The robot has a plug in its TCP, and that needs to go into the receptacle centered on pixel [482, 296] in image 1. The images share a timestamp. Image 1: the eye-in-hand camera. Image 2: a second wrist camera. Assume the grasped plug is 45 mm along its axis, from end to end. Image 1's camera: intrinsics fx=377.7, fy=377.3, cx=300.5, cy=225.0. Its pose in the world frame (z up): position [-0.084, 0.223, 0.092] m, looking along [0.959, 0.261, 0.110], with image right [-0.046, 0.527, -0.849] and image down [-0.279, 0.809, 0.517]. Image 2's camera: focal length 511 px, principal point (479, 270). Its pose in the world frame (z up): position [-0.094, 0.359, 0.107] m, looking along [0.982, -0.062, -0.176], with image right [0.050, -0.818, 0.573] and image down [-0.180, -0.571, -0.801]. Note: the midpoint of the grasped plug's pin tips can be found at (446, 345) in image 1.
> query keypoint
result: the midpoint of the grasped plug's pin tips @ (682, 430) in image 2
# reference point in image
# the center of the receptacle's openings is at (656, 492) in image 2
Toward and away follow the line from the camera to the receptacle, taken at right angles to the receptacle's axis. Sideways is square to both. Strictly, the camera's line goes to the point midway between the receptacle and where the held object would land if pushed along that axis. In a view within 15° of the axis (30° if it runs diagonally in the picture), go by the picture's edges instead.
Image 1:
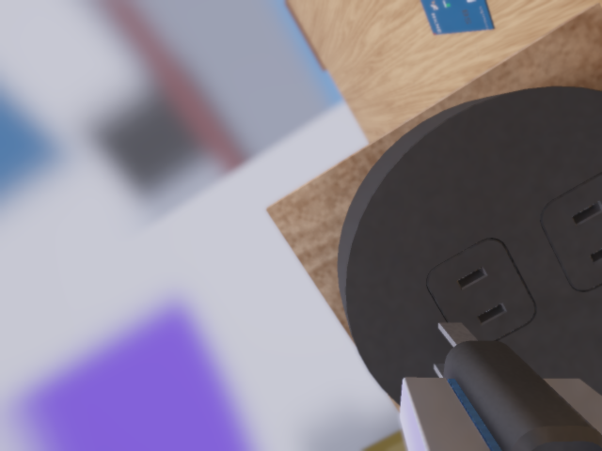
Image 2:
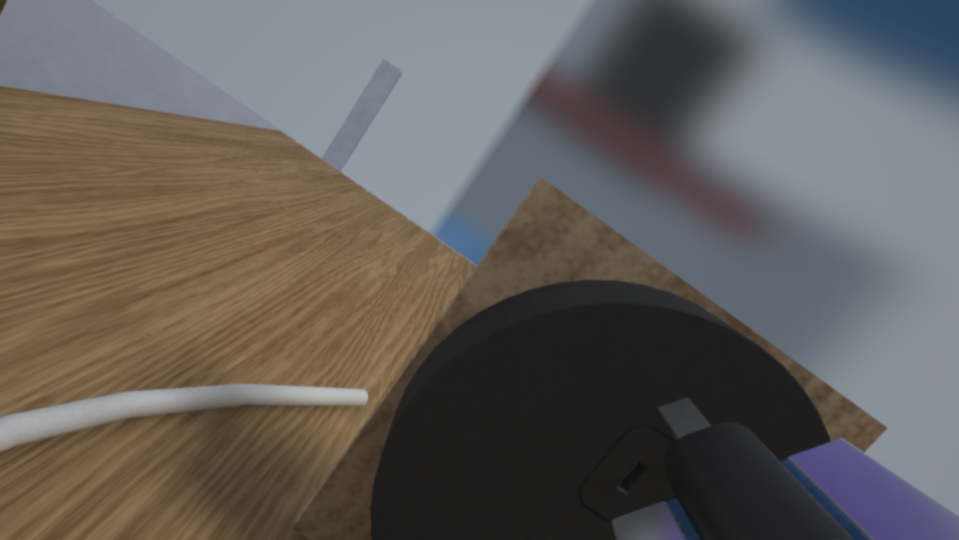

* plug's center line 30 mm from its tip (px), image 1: (506, 423)
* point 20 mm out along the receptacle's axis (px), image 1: (524, 332)
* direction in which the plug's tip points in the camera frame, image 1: [-0.03, -0.22, 0.98]
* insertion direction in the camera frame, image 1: [-0.01, -0.23, 0.97]
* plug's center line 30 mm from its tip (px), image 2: (758, 537)
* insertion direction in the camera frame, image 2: [0.00, -0.21, 0.98]
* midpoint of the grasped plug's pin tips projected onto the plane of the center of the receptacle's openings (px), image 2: (678, 424)
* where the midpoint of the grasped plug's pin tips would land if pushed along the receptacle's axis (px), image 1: (443, 340)
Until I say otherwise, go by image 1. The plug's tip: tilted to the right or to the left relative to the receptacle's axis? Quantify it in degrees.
left, 0.9 degrees
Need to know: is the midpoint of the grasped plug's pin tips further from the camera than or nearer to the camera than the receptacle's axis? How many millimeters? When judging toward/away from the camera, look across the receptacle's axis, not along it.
further, 3 mm
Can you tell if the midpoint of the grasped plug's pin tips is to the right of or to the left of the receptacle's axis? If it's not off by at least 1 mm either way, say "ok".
left
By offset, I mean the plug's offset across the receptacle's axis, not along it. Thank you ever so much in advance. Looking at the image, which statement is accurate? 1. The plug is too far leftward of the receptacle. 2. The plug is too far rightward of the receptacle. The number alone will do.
1
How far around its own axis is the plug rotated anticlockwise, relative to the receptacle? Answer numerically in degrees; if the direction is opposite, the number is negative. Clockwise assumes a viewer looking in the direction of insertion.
-32.8
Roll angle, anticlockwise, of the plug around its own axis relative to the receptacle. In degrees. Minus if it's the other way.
-32.8
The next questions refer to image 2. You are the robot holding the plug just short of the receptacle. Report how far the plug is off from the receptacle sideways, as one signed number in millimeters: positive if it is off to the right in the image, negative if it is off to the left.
+12 mm
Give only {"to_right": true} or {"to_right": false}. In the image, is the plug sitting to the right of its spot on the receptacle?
{"to_right": true}
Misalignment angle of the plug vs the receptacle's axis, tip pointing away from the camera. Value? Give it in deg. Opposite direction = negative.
-0.4
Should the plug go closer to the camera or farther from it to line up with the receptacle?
Farther
